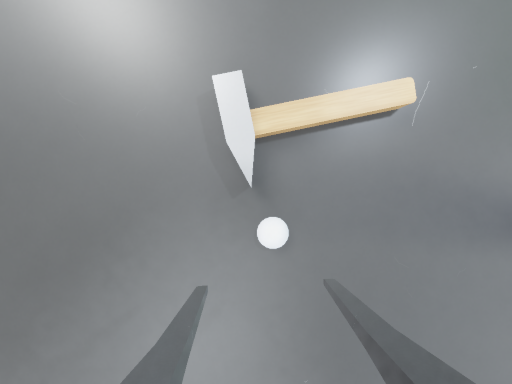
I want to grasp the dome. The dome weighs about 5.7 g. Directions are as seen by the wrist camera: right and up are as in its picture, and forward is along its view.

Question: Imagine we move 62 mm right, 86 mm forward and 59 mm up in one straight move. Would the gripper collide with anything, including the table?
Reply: No
